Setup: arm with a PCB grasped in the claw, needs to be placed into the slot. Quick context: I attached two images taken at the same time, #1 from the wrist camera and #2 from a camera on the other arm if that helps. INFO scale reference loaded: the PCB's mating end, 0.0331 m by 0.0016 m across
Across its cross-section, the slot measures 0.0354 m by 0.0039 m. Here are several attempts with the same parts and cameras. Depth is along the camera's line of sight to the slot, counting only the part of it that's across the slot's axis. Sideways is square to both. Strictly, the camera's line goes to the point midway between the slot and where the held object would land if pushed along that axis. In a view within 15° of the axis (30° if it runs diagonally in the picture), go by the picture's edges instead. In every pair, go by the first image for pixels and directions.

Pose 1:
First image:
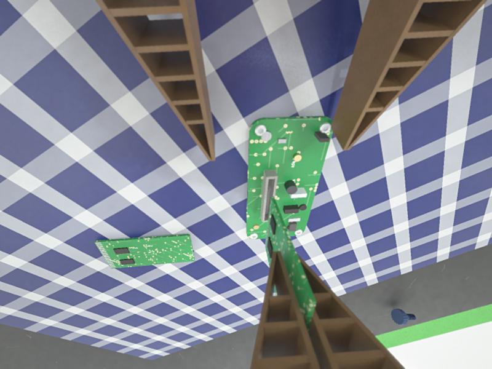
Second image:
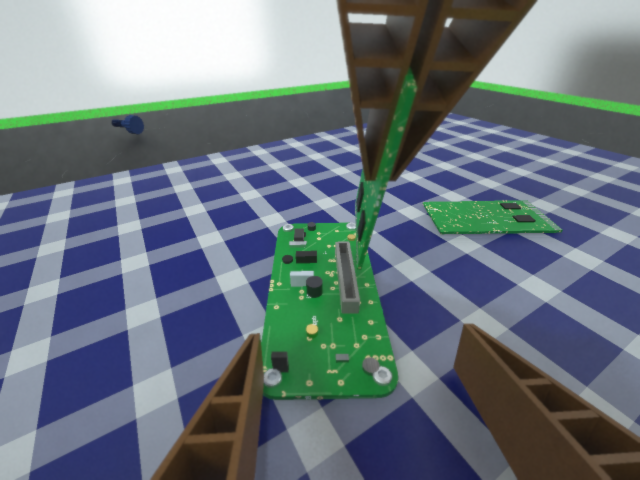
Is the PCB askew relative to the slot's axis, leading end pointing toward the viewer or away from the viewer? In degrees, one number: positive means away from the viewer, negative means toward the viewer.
16
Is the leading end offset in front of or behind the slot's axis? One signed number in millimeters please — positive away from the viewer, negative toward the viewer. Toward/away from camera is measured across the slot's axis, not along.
-1
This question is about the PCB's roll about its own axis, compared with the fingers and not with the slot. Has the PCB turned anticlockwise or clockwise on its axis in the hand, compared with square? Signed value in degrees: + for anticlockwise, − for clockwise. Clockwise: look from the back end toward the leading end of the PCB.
-4
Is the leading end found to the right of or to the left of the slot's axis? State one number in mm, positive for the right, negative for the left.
-3
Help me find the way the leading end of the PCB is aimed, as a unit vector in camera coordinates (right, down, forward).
[-0.06, -0.39, 0.92]
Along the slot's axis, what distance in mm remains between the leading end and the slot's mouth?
17 mm

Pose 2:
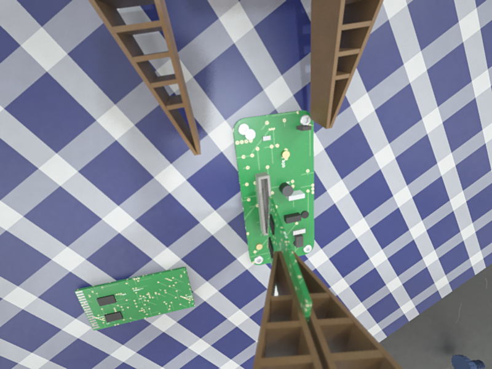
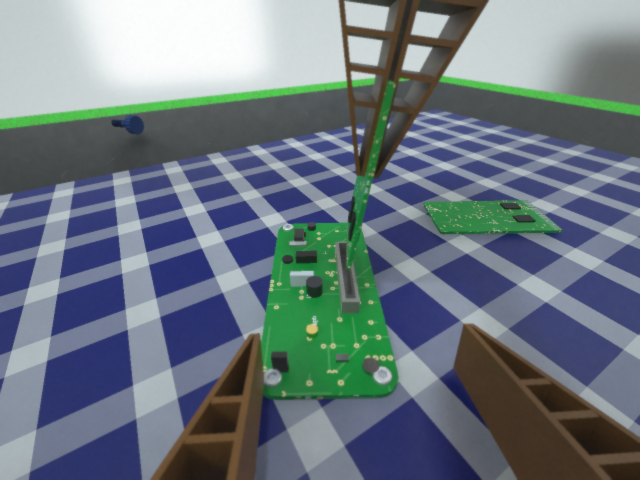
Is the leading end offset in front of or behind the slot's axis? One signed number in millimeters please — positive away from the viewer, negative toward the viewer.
5
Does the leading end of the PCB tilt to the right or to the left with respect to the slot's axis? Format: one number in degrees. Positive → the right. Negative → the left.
9
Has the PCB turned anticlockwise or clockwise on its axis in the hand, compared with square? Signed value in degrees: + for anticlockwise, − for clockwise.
0
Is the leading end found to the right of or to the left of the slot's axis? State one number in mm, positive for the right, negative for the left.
-3
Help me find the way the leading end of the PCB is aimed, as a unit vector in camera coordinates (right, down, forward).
[-0.06, -0.39, 0.92]
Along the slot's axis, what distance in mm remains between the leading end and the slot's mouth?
7 mm

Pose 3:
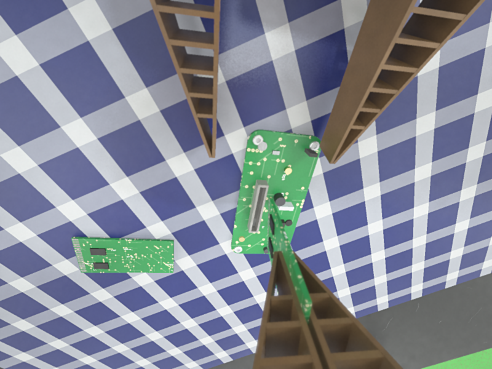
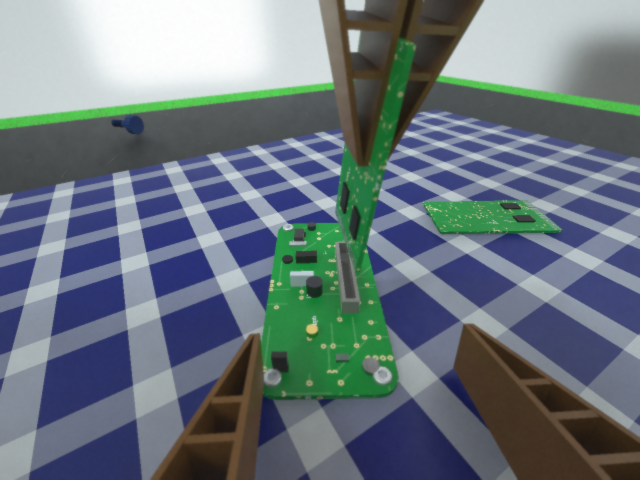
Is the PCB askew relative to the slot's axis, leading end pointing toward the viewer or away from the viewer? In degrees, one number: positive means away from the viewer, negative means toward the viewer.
7
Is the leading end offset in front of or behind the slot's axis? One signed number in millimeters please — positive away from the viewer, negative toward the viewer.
-5
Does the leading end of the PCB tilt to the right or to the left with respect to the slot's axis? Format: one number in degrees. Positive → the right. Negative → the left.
2
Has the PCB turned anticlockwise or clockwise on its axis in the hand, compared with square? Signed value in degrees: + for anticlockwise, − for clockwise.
0
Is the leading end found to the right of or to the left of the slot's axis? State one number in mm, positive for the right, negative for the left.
4
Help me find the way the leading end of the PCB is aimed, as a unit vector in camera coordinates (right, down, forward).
[-0.06, -0.39, 0.92]
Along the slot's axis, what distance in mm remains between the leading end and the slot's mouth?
20 mm

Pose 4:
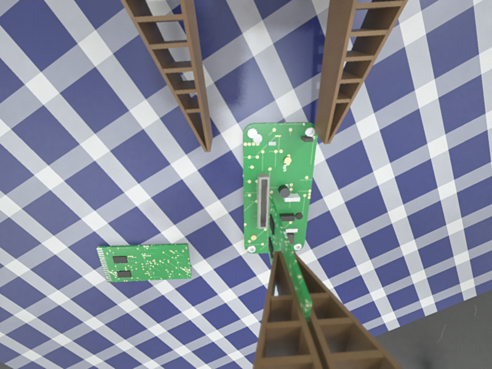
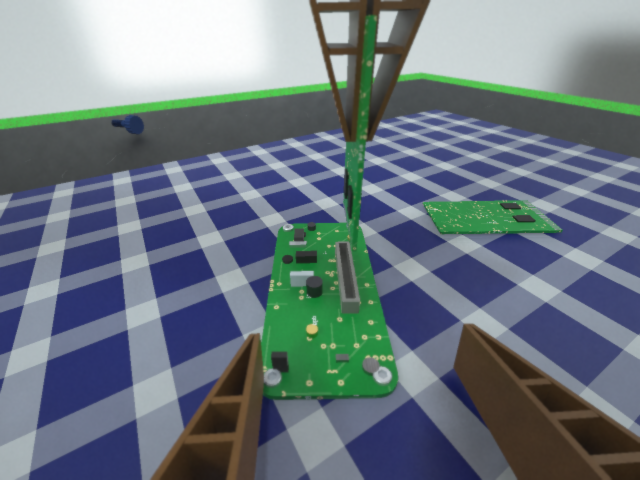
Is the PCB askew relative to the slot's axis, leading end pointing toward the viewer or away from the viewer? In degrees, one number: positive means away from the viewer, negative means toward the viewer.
0
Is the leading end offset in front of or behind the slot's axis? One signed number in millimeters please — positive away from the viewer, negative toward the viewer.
0
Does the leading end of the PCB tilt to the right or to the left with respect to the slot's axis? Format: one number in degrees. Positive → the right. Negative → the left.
0
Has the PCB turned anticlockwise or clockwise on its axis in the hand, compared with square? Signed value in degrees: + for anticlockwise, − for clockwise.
0
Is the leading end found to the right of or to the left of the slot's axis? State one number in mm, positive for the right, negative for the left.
0
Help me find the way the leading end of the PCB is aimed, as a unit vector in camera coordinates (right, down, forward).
[-0.06, -0.39, 0.92]
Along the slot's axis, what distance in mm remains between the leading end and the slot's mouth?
22 mm

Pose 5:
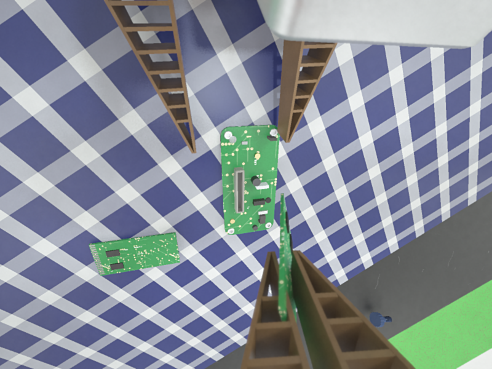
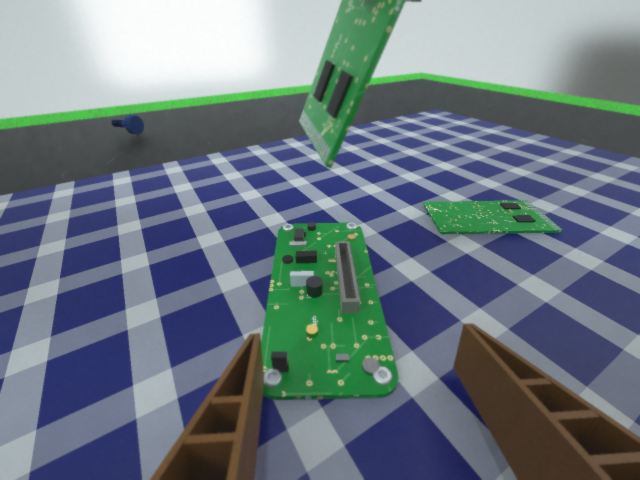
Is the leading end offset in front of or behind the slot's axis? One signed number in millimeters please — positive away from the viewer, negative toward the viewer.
-5
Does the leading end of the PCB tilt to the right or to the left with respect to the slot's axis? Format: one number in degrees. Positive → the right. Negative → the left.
21
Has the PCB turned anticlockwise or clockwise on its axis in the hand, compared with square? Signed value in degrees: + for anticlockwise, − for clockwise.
13
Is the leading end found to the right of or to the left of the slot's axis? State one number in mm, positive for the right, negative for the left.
18
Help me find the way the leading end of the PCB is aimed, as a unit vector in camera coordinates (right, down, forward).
[0.15, -0.46, 0.88]
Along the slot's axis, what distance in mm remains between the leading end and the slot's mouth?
58 mm

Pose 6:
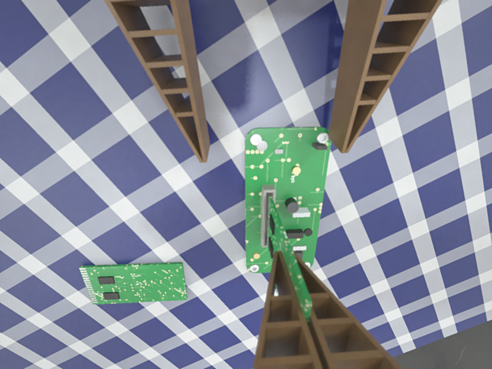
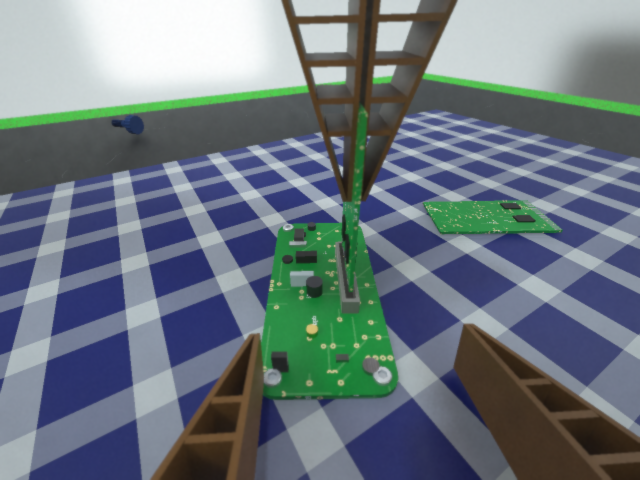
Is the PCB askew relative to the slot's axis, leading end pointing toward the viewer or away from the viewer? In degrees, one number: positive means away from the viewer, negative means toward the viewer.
0
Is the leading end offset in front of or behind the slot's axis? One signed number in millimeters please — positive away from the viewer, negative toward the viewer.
0
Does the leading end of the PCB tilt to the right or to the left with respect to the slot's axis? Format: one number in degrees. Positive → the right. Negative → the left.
0
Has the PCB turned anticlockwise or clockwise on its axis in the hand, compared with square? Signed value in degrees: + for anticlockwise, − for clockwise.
0
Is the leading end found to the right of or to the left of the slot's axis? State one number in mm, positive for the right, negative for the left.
0
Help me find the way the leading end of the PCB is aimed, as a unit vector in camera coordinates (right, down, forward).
[-0.06, -0.39, 0.92]
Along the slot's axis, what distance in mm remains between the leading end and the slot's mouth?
2 mm
